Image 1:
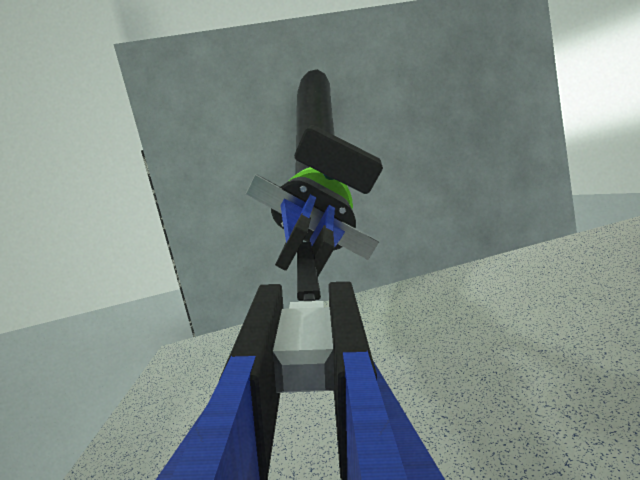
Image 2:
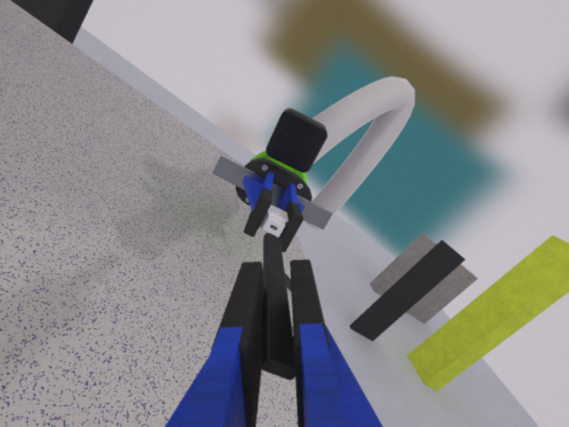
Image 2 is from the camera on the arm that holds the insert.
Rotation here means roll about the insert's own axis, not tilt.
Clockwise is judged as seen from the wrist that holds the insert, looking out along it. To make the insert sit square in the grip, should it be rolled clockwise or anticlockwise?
Anticlockwise
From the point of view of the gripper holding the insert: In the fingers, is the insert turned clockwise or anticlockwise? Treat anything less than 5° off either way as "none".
Clockwise
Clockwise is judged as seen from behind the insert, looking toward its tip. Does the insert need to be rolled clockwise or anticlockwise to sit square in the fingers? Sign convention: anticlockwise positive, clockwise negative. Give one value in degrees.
+31
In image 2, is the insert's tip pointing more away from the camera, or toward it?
Away
